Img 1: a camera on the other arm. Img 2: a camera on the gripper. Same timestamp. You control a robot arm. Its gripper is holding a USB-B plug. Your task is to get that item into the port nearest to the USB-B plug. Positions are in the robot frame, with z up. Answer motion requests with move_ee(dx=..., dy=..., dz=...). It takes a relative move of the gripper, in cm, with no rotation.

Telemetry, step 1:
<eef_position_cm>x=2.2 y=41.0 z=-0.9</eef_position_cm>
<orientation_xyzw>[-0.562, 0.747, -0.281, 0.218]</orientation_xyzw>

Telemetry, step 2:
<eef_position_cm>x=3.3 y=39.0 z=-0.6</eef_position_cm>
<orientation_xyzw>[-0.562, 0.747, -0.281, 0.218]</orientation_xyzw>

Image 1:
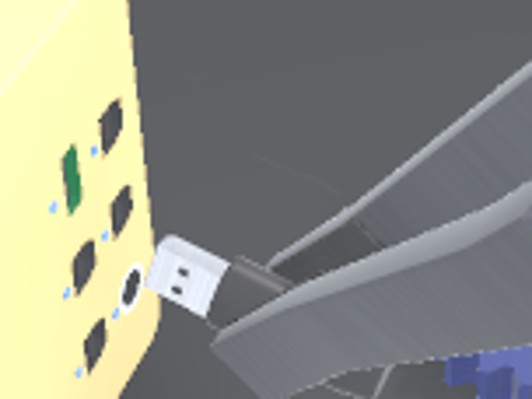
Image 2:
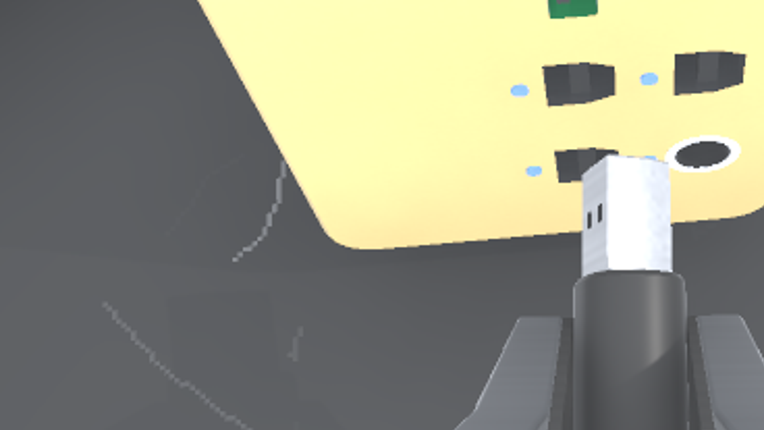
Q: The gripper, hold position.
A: move_ee(dx=0.0, dy=0.0, dz=0.0)
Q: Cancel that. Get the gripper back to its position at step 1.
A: move_ee(dx=-1.1, dy=2.0, dz=-0.3)
